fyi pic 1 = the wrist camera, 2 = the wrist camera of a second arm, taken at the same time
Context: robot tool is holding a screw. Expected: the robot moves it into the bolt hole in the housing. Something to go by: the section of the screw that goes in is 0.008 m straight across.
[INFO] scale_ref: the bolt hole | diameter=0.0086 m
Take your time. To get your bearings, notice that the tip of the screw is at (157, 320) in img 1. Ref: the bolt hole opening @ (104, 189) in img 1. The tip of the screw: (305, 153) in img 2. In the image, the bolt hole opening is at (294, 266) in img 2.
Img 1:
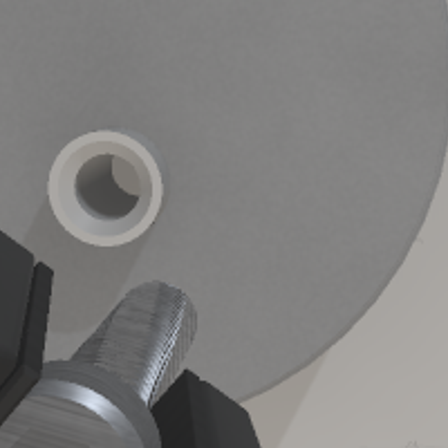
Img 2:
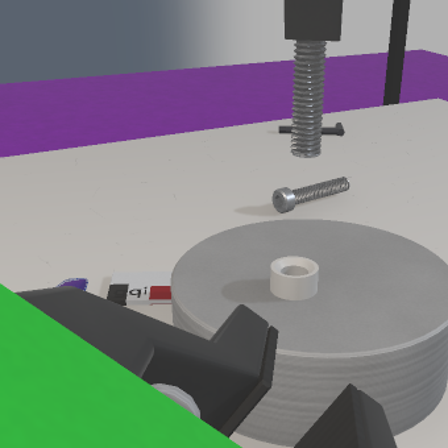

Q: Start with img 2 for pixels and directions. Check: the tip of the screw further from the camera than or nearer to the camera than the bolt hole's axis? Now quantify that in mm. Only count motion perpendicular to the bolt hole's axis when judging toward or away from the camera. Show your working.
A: Img 2: tip at (305, 153), bolt hole at (294, 266)
Img 1: tip at (157, 320), bolt hole at (104, 189)
Let g be the gap along the axis, d the offset away from img 2's camera, and s the offset to the right in img 2
s ≈ 1.7 mm
In img 2 it looks 29.1 mm out along the axis: 0.89 g + 0.45 d = 29.1
In img 1 it looks 13.3 mm across the axis (down is positive): -0.95 d - 0.32 s = 13.3
Solving: g = 40.1 mm, d = -14.6 mm
Answer: 14.6 mm nearer
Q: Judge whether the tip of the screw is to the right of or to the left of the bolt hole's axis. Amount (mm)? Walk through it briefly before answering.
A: Tip at (305, 153), bolt hole at (294, 266)
Gap along the axis ≈ 39.9 mm
Pushed straight in, it lands at (299, 289)
Its miss has a component of 5.8 px to the right
Scale that way ≈ 3.39 px/mm
Offset = 5.8 / 3.39 = 1.7 mm
Answer: 1.7 mm right
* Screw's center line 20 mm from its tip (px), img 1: (122, 372)
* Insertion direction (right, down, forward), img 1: [0.17, -0.15, 0.97]
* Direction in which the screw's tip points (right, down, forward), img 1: [0.17, -0.15, 0.97]
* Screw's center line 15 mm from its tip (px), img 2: (308, 93)
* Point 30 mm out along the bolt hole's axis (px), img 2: (298, 171)
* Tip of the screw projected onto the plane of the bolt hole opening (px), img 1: (202, 253)
